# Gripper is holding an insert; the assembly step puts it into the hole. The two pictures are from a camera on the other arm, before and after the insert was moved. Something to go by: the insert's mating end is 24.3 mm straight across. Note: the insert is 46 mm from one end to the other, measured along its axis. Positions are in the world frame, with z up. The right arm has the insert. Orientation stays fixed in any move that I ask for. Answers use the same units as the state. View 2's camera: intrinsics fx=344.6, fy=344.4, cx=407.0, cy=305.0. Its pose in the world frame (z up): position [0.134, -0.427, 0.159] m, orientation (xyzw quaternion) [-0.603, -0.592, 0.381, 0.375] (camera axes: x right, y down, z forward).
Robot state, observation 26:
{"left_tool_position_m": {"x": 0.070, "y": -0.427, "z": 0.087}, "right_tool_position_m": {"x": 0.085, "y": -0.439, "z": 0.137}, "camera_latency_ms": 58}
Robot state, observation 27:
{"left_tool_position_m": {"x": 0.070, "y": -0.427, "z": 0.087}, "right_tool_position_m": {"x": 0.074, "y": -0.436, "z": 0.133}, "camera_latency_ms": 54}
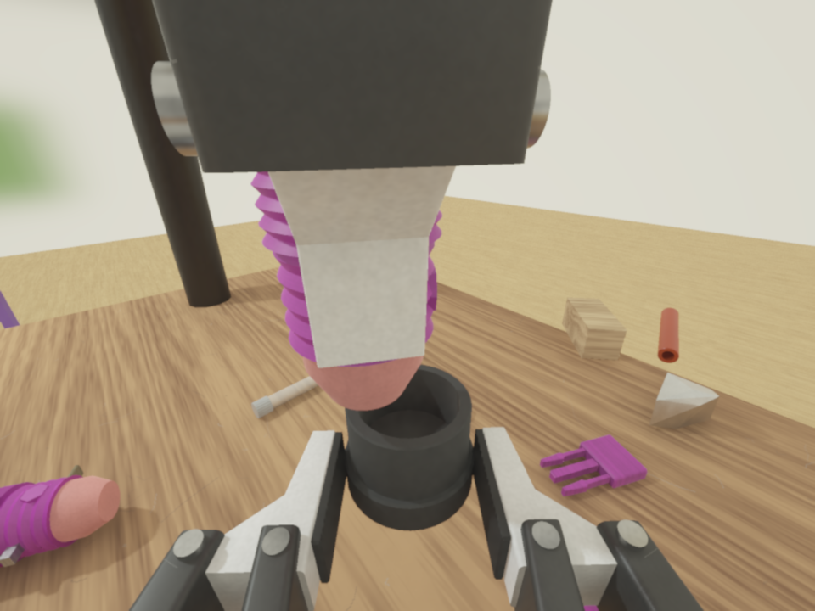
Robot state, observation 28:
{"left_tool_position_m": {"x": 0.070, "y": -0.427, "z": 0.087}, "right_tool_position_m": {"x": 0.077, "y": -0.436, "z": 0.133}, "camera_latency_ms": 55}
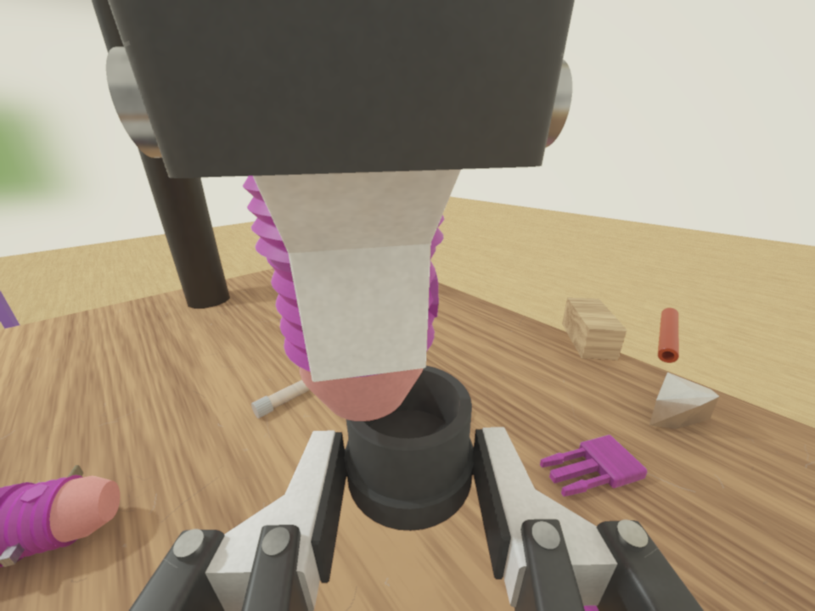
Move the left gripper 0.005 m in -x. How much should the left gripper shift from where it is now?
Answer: {"x": -0.005, "y": 0.000, "z": 0.000}
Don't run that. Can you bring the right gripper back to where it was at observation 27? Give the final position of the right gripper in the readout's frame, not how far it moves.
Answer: {"x": 0.074, "y": -0.436, "z": 0.133}
